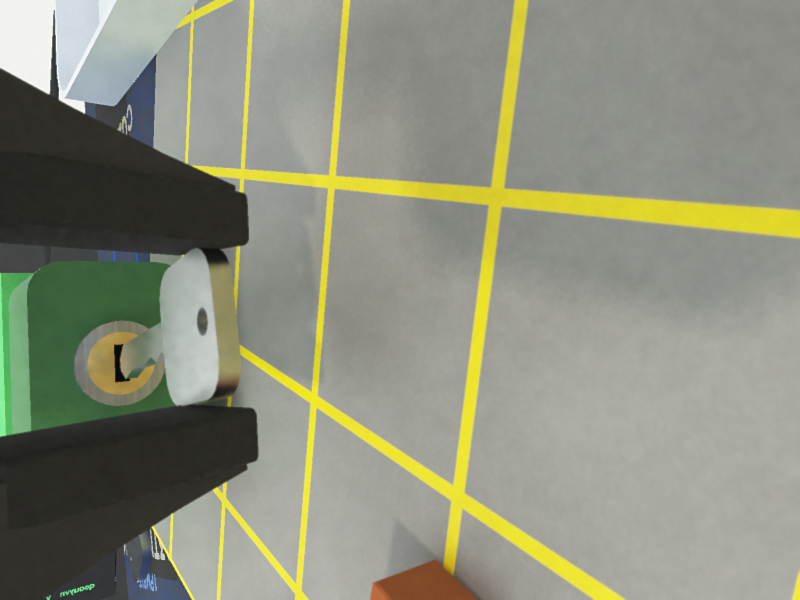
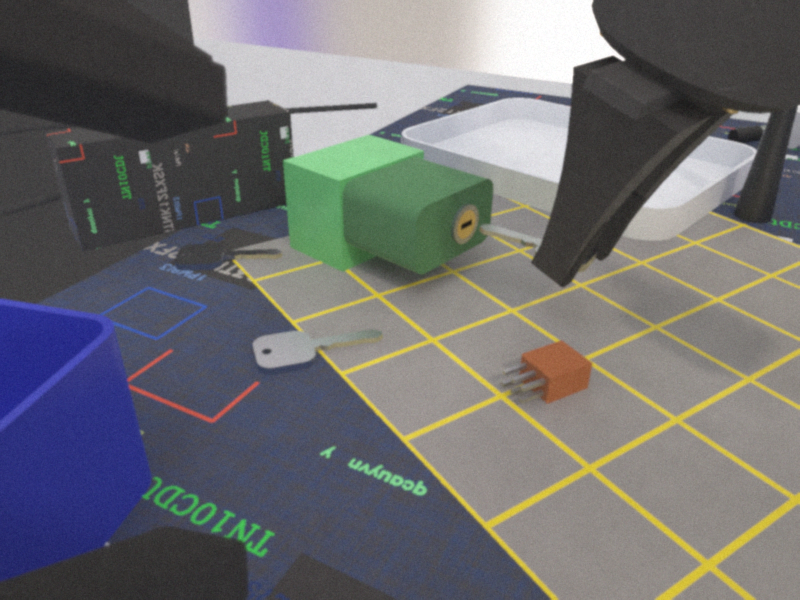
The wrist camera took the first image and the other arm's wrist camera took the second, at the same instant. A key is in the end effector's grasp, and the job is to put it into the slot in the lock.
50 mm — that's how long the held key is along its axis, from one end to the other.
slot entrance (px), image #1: (121, 363)
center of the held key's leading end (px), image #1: (126, 364)
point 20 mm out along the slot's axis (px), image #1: (147, 366)
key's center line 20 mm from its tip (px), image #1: (157, 348)
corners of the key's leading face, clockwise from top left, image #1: (120, 359), (131, 358), (132, 369), (120, 370)
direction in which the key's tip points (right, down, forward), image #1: [-0.62, 0.22, 0.76]
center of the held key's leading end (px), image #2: (480, 227)
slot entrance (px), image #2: (466, 224)
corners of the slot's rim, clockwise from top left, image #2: (461, 224), (472, 218), (471, 224), (460, 230)
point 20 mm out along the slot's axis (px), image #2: (504, 237)
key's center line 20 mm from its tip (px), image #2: (523, 240)
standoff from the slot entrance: 8 mm
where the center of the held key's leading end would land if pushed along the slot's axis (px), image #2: (466, 222)
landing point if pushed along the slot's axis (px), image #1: (117, 363)
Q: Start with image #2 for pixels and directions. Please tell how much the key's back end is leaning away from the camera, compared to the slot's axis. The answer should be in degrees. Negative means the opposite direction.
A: +9
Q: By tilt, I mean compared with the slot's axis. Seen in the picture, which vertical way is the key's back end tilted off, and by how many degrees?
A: Up, 2°
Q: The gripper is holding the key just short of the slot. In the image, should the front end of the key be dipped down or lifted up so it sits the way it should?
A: up
